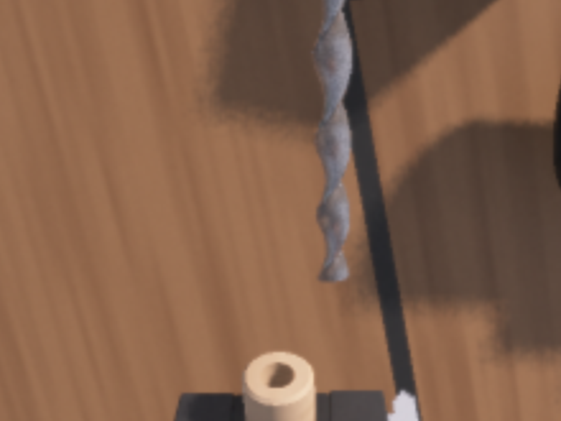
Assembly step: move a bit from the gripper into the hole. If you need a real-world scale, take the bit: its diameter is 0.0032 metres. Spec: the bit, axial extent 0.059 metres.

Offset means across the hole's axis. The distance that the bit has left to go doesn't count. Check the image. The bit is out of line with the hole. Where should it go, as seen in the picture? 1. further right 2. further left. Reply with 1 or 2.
2
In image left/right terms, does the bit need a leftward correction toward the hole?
Yes
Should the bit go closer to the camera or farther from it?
Closer
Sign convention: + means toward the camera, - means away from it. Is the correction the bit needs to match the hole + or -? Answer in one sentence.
The correction is +.
